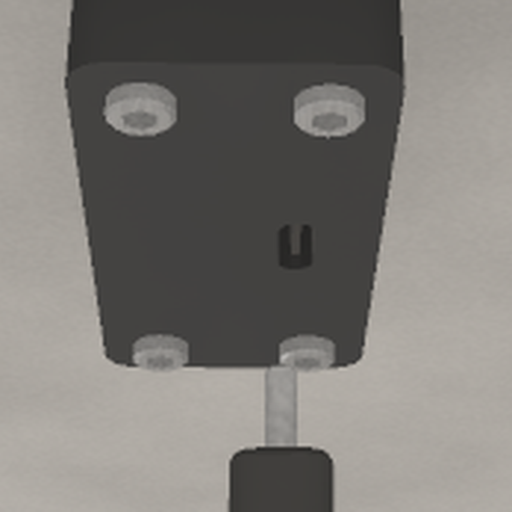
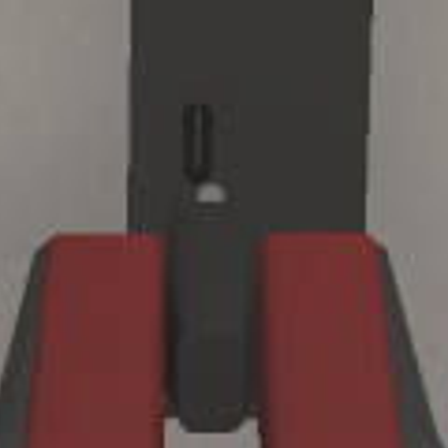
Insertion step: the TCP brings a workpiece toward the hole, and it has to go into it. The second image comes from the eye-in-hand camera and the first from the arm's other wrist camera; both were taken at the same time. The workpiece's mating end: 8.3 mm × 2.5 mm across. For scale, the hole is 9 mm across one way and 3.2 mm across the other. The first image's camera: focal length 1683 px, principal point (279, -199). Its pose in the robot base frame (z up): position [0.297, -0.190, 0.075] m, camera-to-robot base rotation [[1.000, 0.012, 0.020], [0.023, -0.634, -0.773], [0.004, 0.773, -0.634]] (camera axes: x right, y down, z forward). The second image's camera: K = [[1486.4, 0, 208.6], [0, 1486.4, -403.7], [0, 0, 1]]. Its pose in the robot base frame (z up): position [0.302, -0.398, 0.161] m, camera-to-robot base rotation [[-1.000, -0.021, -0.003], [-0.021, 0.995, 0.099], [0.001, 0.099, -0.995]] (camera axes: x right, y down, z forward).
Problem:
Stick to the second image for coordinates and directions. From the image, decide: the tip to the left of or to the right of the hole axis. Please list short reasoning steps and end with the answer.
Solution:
Tip at (210, 224), hole at (197, 143)
Gap along the axis ≈ 12.5 mm
Pushed straight in, it lands at (210, 162)
Its miss has a component of 13.2 px to the right
Scale that way ≈ 9.6 px/mm
Offset = 13.2 / 9.6 = 1.4 mm
Answer: Right
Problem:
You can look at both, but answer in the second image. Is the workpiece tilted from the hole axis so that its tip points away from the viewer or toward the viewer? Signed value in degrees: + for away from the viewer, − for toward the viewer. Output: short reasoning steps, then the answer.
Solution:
If it were straight, the workpiece would be seen about 29° from end-on
It's seen about 29° from end-on
Its back end leans 29 - 29 = 0°
Answer: 0
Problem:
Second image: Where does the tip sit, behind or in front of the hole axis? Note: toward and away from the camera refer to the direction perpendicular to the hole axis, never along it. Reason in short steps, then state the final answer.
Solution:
The second image: tip at (210, 224), hole at (197, 143)
The first image: tip at (280, 382), hole at (296, 247)
Let g be the gap along the axis, d the offset away from the second image's camera, and s the offset to the right in the second image
s ≈ 1.4 mm
In the second image it looks 7.3 mm out along the axis: 0.44 g + 0.9 d - 0.01 s = 7.3
In the first image it looks 10.5 mm out along the axis: 0.91 g - 0.42 d - 0.01 s = 10.5
Solving: g = 12.5 mm, d = 2.0 mm
Answer: Behind
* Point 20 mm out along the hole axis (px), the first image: (298, 488)
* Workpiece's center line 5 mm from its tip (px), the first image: (281, 446)
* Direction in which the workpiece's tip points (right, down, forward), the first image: [0.00, -0.77, 0.63]
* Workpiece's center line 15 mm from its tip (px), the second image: (211, 315)
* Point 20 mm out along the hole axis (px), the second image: (195, 245)
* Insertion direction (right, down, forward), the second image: [0.00, -0.10, 1.00]
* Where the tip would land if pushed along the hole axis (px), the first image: (280, 236)
